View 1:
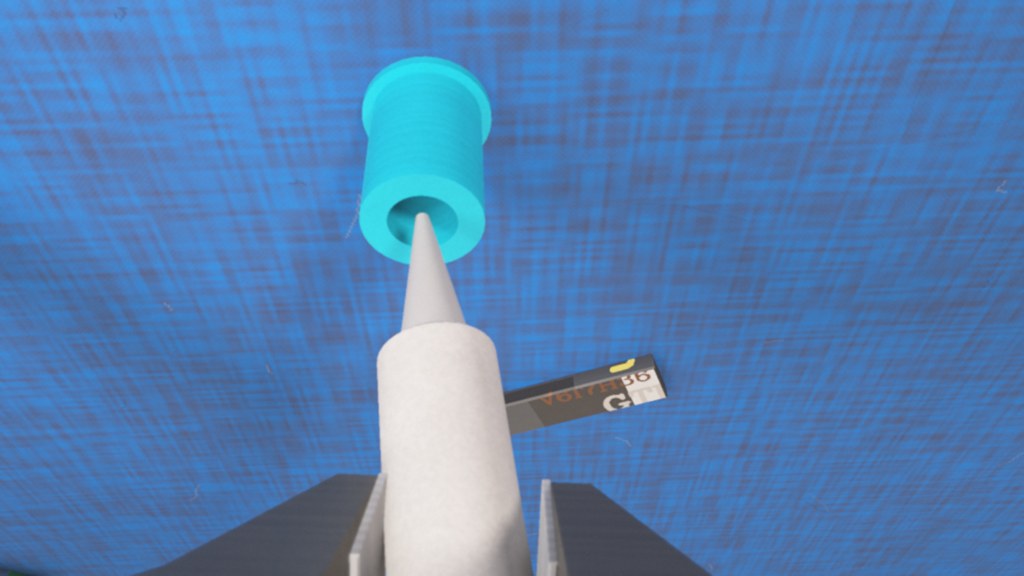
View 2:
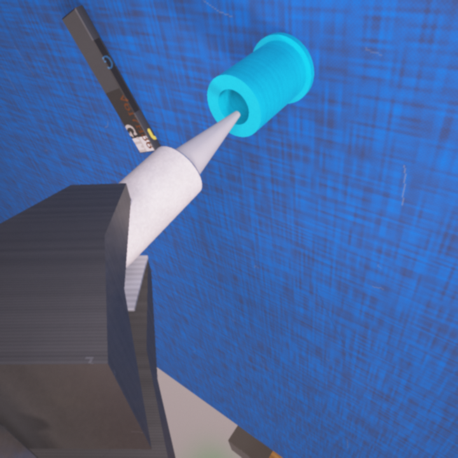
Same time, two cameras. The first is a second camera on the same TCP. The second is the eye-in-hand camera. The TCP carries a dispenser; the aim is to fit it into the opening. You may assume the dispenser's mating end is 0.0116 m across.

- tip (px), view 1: (422, 217)
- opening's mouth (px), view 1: (422, 222)
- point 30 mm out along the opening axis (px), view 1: (416, 354)
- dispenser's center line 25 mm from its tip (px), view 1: (433, 327)
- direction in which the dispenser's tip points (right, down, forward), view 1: [-0.15, -0.74, 0.65]
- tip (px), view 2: (237, 113)
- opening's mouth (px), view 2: (233, 107)
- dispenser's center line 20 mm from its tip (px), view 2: (201, 148)
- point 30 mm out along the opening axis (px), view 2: (175, 152)
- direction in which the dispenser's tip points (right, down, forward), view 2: [0.58, -0.68, 0.46]
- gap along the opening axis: 3 mm
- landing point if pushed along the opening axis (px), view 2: (242, 110)
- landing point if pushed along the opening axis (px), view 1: (422, 207)
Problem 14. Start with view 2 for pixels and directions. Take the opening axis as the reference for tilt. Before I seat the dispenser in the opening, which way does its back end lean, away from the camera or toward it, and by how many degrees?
Away from the camera, by 4 degrees.
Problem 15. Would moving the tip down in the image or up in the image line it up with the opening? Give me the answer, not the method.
up
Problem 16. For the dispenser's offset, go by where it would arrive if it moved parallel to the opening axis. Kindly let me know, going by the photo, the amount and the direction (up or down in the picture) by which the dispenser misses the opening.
Down, 3 mm
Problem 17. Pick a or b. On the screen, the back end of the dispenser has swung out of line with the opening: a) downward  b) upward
a
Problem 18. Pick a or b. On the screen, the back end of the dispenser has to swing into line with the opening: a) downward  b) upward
b
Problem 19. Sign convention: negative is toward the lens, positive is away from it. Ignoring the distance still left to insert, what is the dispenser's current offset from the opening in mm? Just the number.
-3
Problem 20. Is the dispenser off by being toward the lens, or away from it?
Toward the lens, 3 mm.
